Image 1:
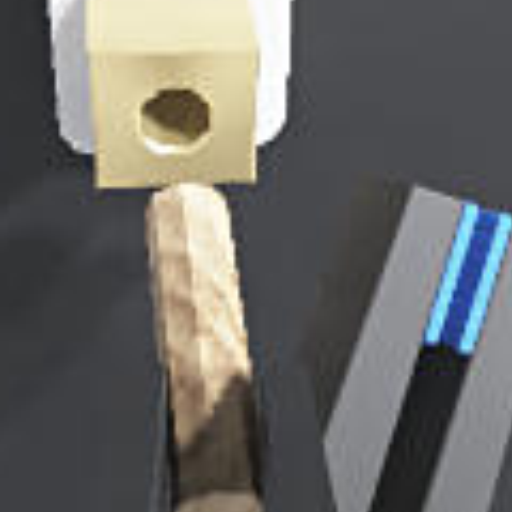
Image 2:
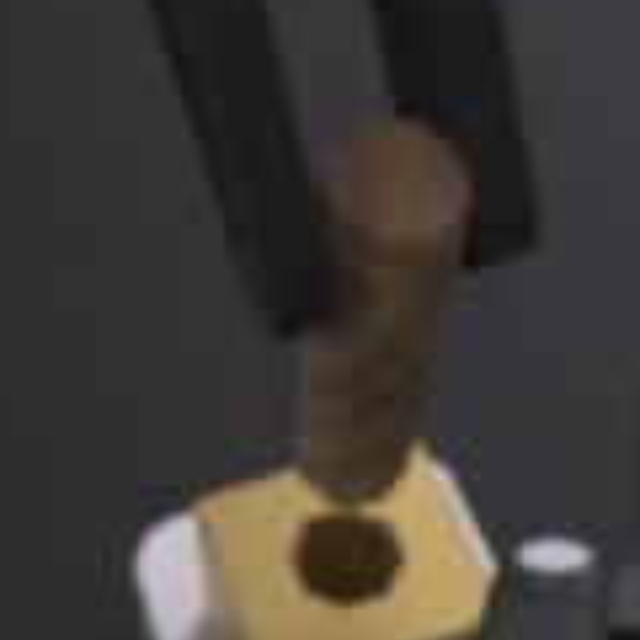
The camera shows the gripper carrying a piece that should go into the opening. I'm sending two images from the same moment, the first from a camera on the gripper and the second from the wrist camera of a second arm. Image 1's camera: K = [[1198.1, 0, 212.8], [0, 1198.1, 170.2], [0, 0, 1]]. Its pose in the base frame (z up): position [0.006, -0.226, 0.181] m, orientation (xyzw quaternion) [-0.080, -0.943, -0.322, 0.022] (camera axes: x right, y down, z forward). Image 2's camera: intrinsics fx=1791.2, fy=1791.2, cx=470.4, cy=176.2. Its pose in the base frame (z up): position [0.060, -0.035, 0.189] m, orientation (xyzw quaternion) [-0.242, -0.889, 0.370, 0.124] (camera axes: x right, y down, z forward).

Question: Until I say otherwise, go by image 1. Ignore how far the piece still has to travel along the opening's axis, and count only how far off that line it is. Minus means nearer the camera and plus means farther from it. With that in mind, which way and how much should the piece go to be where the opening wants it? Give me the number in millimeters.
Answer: -1.5 mm

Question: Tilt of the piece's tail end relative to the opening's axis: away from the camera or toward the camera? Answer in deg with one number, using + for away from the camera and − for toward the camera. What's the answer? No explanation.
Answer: 11

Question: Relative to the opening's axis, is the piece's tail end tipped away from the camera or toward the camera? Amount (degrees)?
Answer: away, 11 deg
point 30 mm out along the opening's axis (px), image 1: (192, 257)
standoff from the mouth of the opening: 18.1 mm
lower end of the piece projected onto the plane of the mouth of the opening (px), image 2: (352, 567)
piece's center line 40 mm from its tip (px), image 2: (392, 210)
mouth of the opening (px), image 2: (346, 556)
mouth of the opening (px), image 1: (175, 121)
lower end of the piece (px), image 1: (185, 206)
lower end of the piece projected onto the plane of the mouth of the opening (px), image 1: (176, 129)
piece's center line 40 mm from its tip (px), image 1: (216, 478)
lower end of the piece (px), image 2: (351, 456)
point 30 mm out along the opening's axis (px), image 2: (344, 361)

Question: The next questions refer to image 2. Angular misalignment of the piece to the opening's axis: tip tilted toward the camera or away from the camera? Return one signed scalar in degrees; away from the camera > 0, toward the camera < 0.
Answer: 10

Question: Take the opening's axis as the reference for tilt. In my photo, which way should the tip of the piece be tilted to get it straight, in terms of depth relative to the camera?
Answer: Toward the camera
